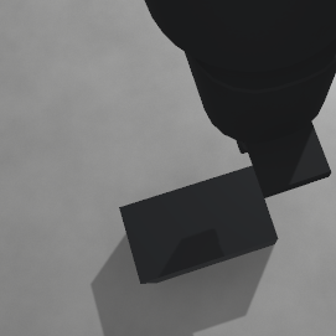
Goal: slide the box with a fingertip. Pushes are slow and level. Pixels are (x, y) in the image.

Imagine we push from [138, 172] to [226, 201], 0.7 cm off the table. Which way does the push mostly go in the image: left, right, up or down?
right

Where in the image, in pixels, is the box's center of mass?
[202, 227]

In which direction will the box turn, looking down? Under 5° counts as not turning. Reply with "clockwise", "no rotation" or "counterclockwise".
clockwise
